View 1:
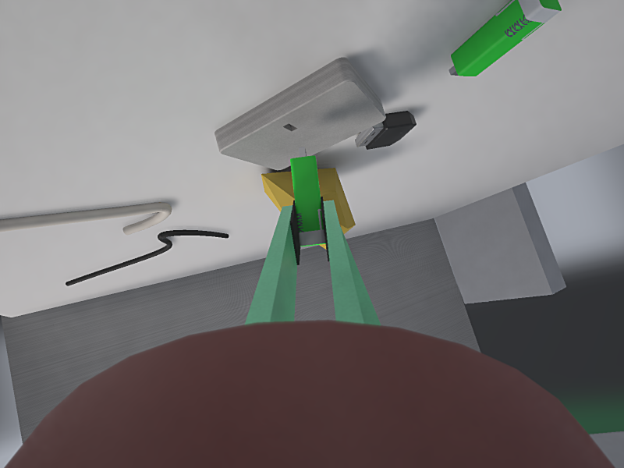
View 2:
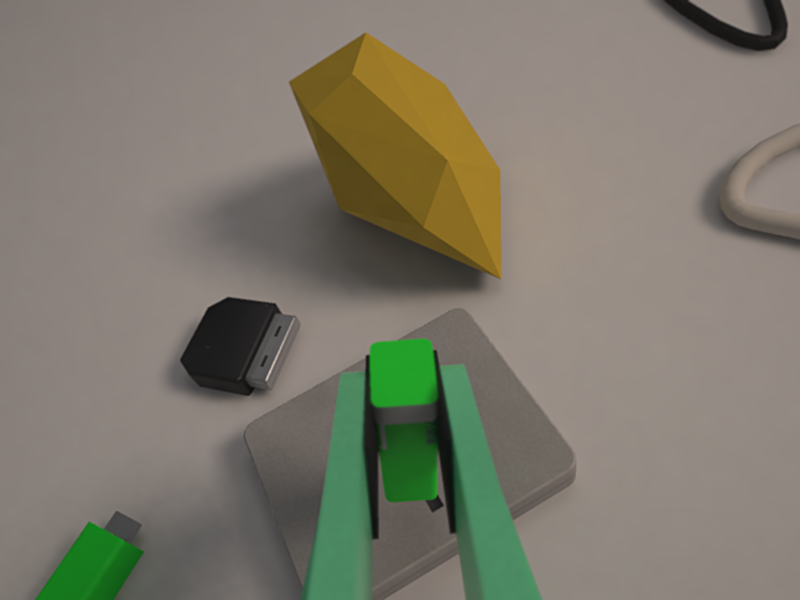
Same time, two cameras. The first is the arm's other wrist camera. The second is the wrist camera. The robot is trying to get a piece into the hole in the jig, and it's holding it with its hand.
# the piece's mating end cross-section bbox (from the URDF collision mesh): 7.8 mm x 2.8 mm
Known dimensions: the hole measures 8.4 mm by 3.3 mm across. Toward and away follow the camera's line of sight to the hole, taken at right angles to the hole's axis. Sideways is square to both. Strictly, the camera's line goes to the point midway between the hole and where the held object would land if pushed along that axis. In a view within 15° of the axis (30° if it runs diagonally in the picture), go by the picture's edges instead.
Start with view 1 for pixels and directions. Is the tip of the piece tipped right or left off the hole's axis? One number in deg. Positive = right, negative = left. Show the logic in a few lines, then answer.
Tip at (302, 149)
30 mm back along its center line: (310, 214)
If it were straight, that would be at (321, 211)
The difference has a component of 11.7 px left
At about 2.24 px/mm, that's 11.7 / 2.24 = 5.2 mm
Its rear end leans asin(5.2 / 30) = 10° that way, so its tip points right
Answer: 10
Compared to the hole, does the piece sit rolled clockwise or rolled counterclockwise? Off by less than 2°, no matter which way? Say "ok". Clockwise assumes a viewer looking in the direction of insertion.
Clockwise
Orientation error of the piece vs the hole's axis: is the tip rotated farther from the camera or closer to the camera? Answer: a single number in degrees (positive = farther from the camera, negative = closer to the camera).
-4
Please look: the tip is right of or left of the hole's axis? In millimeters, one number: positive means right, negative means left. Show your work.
Tip at (302, 149), hole at (290, 127)
Gap along the axis ≈ 12.1 mm
Pushed straight in, it lands at (294, 125)
Its miss has a component of 5.2 px right
Scale that way ≈ 2.17 px/mm
Offset = 5.2 / 2.17 = 2.4 mm
Answer: 2.4
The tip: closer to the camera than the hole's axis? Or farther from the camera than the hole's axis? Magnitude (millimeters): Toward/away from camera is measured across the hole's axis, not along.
1.0 mm closer
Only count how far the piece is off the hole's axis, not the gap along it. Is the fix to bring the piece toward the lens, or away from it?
Away from the lens, 1.0 mm.
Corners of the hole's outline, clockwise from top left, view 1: (282, 126), (288, 123), (297, 128), (291, 131)
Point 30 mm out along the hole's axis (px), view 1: (308, 188)
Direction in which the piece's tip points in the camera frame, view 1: [-0.12, -0.99, 0.06]
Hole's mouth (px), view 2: (429, 494)
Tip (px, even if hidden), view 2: (410, 481)
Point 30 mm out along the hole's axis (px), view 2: (404, 444)
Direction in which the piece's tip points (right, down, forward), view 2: [0.04, 0.65, 0.76]
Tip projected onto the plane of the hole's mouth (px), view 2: (420, 499)
